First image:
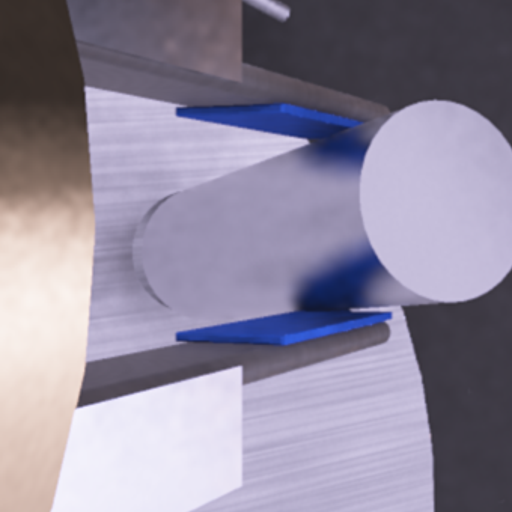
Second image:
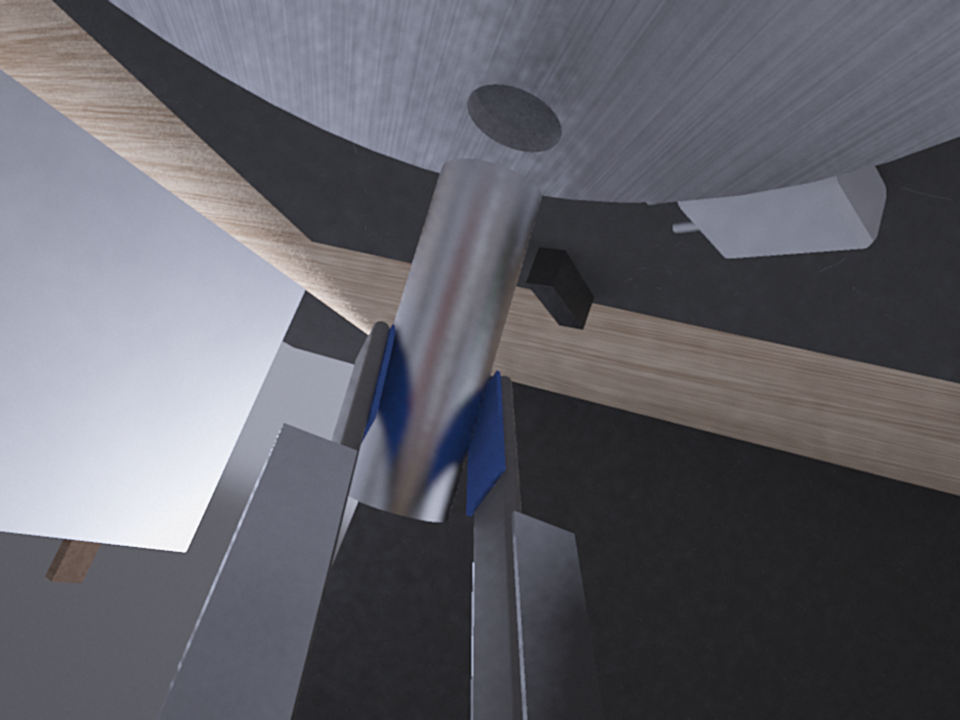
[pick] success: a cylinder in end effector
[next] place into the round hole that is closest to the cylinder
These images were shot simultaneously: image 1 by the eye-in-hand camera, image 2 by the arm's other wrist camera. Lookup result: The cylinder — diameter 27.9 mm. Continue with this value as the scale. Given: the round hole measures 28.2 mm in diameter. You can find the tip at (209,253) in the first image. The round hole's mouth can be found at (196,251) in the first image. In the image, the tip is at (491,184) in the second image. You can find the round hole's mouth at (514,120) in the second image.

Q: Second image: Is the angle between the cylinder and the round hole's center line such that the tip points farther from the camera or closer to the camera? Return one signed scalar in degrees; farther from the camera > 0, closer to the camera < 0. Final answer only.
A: -7

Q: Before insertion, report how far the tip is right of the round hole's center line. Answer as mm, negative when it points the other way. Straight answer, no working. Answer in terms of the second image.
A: 0.8

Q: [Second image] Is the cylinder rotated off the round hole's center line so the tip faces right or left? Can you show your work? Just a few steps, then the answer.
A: Tip at (491,184)
50 mm back along its center line: (438,362)
If it were straight, that would be at (423,354)
The difference has a component of 17.0 px right
At about 3.93 px/mm, that's 17.0 / 3.93 = 4.3 mm
Its tail end leans asin(4.3 / 50) = 5° that way, so its tip points left
Answer: Left

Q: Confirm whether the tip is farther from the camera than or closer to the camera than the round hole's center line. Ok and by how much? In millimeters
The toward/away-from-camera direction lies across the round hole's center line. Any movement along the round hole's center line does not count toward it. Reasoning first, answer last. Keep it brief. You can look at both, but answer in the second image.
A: The second image: tip at (491,184), round hole at (514,120)
The first image: tip at (209,253), round hole at (196,251)
Let g be the gap along the axis, d the offset away from the second image's camera, and s the offset to the right in the second image
s ≈ 0.8 mm
In the second image it looks 16.9 mm out along the axis: 0.84 g + 0.55 d = 16.9
In the first image it looks 2.6 mm out along the axis: 0.26 g + 0.93 d - 0.26 s = 2.6
Solving: g = 22.2 mm, d = -3.2 mm
Answer: 3.2 mm closer

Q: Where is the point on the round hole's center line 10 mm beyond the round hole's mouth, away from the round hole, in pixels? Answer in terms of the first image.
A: (208,252)

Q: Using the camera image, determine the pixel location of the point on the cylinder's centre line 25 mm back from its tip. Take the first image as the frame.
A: (259,242)

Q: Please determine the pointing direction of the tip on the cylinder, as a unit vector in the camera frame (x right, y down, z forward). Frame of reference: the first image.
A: [-0.59, 0.10, 0.80]

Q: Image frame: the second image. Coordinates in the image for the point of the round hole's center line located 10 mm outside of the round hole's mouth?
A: (502,150)

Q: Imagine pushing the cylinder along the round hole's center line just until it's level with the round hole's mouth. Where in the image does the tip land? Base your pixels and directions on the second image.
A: (519,115)

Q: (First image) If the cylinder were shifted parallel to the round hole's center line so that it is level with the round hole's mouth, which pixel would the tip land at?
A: (181,250)
